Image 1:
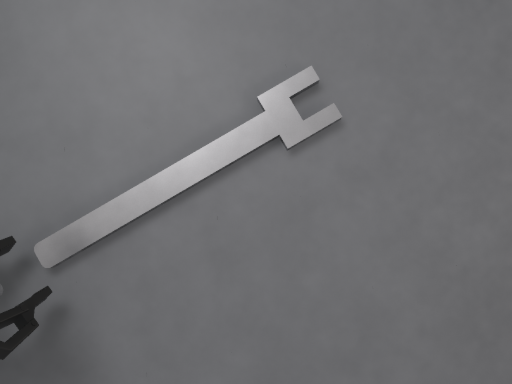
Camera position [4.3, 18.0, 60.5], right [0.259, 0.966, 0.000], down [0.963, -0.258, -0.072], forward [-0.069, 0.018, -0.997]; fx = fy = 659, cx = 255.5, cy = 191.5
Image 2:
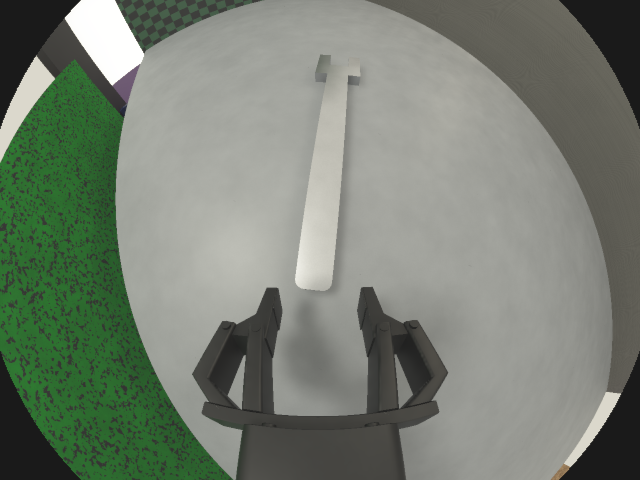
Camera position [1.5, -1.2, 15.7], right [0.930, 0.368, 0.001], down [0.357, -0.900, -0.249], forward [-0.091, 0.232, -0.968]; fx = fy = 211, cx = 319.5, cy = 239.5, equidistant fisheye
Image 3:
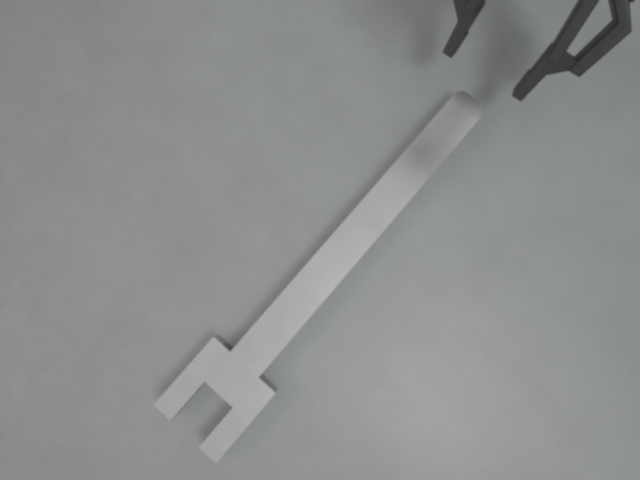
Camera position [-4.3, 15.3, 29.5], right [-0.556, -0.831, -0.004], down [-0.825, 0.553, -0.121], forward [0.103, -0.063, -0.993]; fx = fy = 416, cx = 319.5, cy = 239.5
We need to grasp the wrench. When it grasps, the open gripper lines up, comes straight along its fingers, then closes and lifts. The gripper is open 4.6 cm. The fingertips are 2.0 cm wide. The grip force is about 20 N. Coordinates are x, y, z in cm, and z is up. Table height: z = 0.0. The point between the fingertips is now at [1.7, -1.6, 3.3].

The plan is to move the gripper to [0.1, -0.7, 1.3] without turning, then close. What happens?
It swings in the fingers, since they grip too far from its center of mass.
